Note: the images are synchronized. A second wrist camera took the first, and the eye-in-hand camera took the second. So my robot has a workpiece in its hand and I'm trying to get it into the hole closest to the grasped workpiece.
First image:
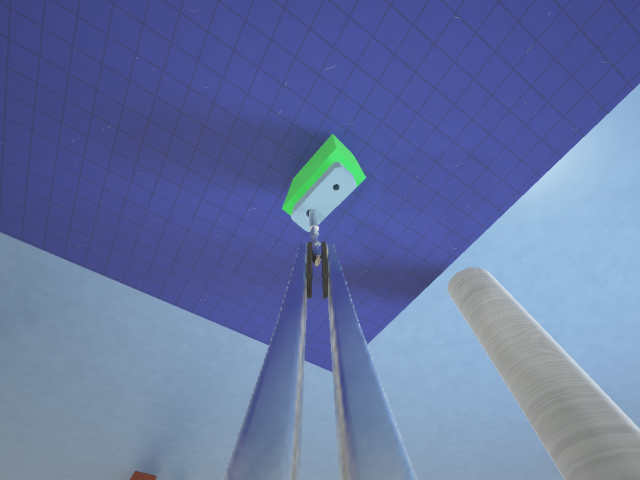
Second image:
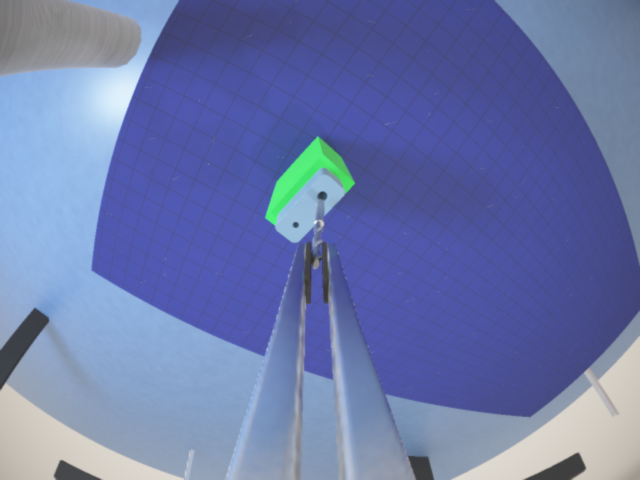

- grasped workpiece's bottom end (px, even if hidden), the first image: (312, 212)
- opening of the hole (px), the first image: (310, 213)
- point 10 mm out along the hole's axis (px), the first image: (310, 218)
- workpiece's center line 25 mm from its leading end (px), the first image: (313, 225)
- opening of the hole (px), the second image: (322, 196)
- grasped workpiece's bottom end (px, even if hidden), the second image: (320, 202)
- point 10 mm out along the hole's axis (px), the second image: (323, 201)
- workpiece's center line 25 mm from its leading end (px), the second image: (319, 218)
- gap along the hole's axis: 4.0 mm
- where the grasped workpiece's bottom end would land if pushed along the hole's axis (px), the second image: (320, 200)
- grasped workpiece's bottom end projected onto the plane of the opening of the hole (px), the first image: (312, 210)
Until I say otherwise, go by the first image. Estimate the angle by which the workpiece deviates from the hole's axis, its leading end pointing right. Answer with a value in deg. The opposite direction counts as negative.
-3.8
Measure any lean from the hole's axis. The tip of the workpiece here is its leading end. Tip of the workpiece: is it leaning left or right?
Left.
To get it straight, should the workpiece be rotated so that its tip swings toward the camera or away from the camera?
Toward the camera
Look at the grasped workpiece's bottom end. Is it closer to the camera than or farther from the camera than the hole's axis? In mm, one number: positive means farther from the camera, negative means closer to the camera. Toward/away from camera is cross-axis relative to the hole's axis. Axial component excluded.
-3.1
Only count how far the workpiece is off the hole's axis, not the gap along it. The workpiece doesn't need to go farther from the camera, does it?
Yes, it does.
